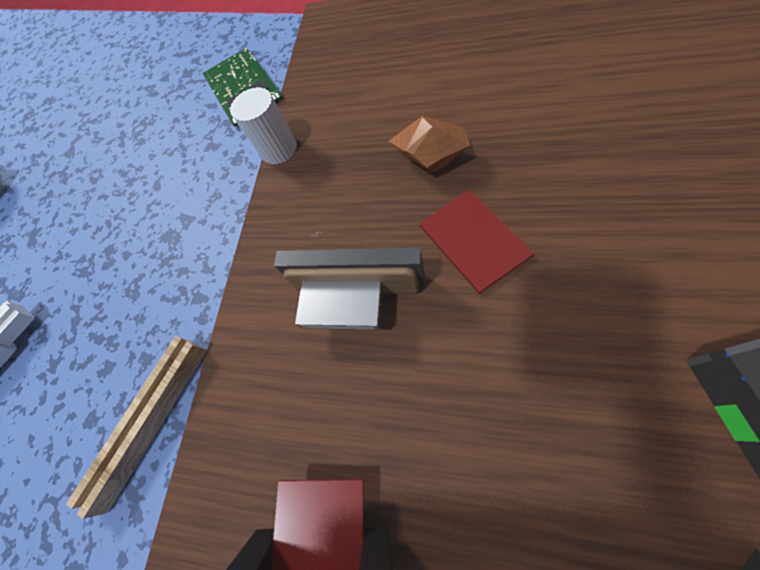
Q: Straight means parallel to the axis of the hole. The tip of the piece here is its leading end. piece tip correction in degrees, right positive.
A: 5

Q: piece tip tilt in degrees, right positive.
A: -5

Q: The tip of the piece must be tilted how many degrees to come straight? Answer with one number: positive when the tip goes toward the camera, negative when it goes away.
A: +2°

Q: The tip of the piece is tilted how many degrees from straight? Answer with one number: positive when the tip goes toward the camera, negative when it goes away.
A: -2°

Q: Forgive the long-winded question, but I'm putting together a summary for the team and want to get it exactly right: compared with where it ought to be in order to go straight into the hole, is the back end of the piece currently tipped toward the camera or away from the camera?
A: Toward
